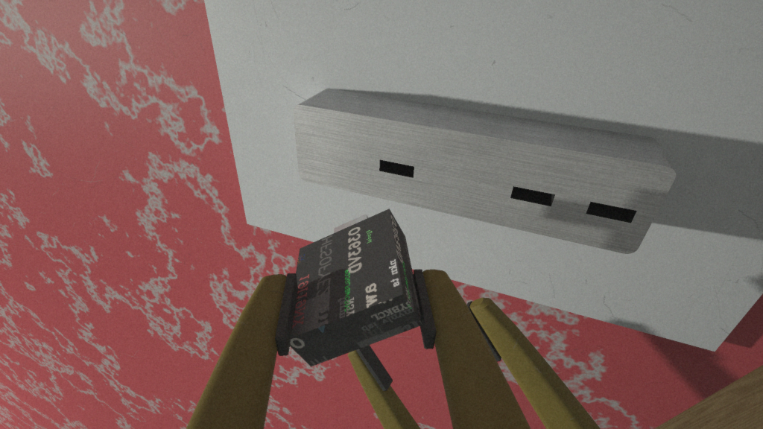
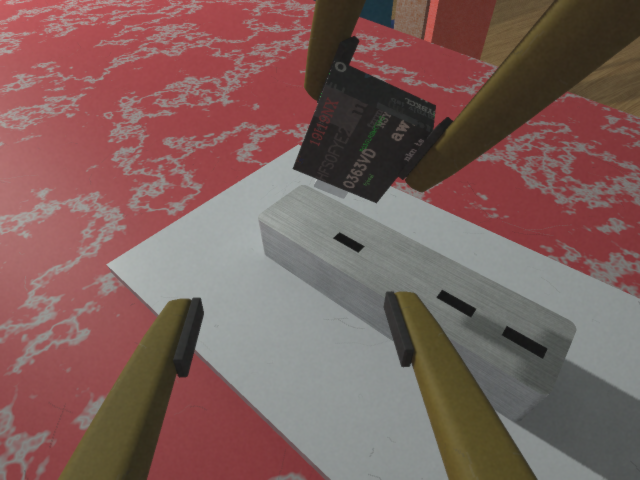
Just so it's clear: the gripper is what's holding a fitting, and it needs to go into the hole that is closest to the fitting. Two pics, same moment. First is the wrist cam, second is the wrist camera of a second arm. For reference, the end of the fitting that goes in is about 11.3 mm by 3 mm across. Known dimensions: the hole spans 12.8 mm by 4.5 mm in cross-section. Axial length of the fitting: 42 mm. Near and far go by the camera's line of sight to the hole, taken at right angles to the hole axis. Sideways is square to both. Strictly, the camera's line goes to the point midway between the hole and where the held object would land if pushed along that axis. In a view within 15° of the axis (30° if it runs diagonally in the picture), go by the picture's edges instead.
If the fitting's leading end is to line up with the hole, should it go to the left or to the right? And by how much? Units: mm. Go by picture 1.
0.6 mm right
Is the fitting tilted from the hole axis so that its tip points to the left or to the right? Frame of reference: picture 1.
Left
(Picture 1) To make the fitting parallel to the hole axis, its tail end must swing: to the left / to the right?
Left
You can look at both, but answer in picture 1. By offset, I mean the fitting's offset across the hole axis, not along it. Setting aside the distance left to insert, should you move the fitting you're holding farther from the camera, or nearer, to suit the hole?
Nearer
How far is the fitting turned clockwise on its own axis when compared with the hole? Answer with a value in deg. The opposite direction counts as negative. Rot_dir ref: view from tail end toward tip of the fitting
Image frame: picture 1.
-28
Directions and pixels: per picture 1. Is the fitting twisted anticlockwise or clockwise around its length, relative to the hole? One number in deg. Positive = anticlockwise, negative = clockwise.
28
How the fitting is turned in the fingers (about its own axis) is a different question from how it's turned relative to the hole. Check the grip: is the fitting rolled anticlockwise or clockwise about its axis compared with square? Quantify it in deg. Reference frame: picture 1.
27° anticlockwise
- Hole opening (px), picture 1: [396, 168]
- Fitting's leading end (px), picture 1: [352, 224]
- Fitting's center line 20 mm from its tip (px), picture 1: [353, 267]
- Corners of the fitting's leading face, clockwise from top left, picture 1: [334, 227], [365, 213], [369, 220], [339, 234]
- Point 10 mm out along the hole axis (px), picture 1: [387, 181]
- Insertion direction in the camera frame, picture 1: [0.35, -0.51, 0.78]
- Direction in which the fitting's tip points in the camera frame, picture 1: [-0.07, -0.56, 0.83]
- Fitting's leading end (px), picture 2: [329, 189]
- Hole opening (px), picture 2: [348, 242]
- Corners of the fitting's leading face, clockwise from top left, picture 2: [316, 180], [344, 192], [343, 198], [314, 187]
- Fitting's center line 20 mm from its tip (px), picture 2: [351, 151]
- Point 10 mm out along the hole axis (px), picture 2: [349, 224]
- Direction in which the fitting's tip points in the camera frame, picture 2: [-0.30, 0.45, 0.84]
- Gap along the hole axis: 28.4 mm
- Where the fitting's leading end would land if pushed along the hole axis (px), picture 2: [329, 246]
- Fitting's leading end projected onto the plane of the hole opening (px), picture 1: [383, 182]
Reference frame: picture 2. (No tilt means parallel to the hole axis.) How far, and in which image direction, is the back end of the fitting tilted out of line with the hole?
19° to the right
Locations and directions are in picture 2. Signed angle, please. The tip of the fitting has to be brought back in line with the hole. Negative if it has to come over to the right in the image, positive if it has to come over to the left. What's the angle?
-19°
